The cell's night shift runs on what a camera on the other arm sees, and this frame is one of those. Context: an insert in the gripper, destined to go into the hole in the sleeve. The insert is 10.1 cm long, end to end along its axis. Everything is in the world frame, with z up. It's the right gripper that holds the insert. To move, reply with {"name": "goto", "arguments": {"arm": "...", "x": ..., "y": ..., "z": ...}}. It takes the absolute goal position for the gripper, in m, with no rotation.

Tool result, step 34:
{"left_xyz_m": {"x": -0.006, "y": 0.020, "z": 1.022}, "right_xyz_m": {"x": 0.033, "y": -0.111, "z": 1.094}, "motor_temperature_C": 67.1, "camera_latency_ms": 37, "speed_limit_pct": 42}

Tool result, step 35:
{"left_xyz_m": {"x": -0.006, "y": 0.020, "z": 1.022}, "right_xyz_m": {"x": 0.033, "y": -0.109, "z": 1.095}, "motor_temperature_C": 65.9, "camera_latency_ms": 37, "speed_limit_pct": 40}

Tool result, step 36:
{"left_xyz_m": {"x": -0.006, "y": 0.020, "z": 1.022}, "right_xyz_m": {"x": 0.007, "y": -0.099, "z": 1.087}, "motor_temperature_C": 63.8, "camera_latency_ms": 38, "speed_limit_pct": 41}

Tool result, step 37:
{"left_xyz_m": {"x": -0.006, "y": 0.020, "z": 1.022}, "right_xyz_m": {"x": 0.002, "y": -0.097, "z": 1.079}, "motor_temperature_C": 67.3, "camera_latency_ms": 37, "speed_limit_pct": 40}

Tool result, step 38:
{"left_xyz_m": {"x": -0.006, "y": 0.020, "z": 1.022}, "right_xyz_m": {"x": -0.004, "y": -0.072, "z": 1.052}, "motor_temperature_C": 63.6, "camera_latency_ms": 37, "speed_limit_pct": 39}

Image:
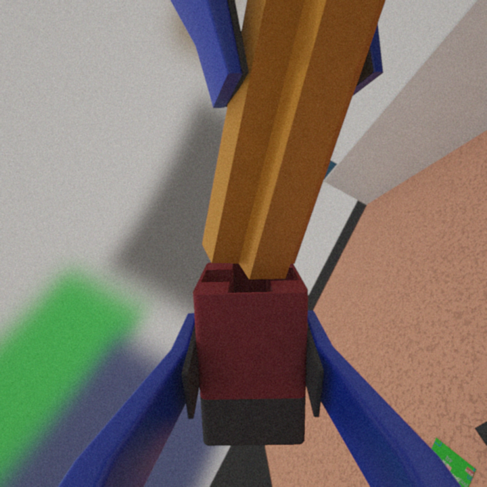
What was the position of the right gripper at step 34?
{"x": 0.033, "y": -0.111, "z": 1.094}
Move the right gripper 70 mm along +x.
{"name": "goto", "arguments": {"arm": "right", "x": 0.066, "y": -0.072, "z": 1.052}}
